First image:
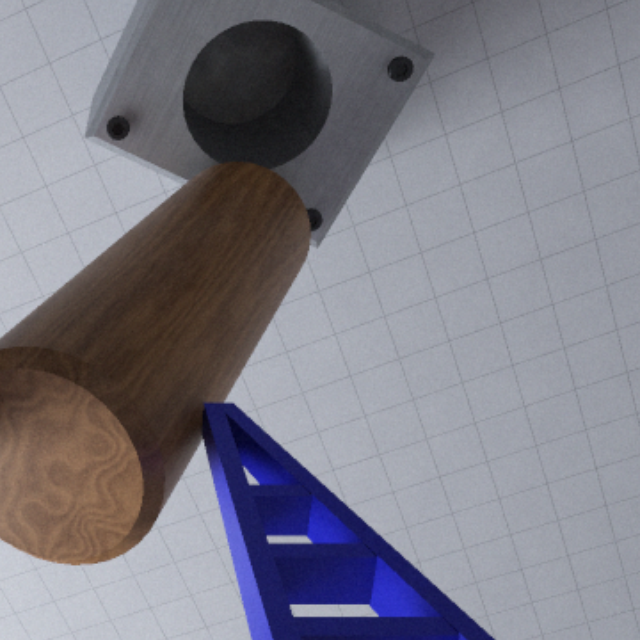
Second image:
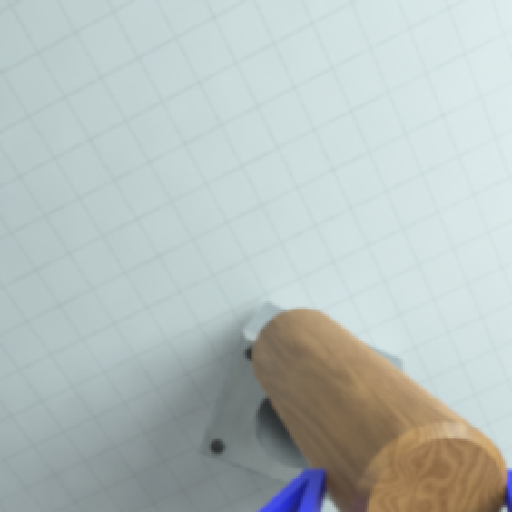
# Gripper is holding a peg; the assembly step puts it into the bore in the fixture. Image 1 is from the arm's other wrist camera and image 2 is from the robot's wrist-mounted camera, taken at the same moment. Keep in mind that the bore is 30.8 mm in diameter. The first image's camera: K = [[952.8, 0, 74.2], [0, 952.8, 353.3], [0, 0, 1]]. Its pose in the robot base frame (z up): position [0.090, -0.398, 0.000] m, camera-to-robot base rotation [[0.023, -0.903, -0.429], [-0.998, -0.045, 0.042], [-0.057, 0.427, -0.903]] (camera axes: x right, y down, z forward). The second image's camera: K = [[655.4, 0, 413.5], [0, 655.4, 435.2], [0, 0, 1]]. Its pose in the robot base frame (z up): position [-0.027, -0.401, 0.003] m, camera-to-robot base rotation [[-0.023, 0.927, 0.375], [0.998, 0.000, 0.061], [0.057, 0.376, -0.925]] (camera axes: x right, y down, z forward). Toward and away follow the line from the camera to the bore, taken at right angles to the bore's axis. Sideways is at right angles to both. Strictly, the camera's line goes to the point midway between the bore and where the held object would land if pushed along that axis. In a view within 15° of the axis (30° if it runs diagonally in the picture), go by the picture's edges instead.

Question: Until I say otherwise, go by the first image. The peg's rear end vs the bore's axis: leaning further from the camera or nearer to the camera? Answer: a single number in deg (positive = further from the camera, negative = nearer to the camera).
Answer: -9
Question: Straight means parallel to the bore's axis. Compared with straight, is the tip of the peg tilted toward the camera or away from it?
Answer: The tip is tilted 9° away from the camera.
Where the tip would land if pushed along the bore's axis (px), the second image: (302, 350)
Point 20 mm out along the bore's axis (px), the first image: (269, 117)
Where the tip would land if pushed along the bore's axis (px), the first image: (237, 221)
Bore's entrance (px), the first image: (257, 98)
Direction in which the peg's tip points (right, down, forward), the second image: [-0.38, -0.36, 0.85]
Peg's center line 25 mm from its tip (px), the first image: (210, 266)
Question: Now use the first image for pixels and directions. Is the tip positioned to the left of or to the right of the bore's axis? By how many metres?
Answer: 0.0139 m left
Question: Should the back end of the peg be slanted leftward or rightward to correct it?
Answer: It should be slanted rightward.
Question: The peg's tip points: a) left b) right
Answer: b
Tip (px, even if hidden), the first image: (240, 230)
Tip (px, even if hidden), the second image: (300, 355)
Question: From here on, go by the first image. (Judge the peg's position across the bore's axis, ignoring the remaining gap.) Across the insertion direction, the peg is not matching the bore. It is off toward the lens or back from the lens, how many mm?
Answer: Back from the lens, 22.8 mm.
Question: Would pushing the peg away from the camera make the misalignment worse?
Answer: Yes
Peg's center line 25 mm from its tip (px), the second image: (320, 378)
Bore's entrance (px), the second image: (301, 427)
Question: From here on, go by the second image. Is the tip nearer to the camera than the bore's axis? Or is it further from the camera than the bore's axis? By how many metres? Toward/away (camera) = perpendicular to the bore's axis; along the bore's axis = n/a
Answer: 0.0257 m nearer
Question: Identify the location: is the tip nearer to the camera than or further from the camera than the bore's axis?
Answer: Nearer
